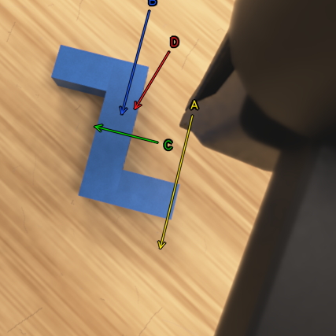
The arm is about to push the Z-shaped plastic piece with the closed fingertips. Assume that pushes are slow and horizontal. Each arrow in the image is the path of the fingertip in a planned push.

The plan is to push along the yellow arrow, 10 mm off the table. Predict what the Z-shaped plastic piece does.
It slides, and turns clockwise by about 25° (seen from above).
